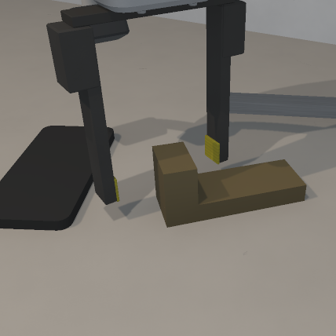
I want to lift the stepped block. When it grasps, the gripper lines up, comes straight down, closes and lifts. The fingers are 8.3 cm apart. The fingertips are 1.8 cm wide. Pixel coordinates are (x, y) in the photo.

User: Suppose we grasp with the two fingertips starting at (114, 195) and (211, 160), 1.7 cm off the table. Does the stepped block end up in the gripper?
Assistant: Yes
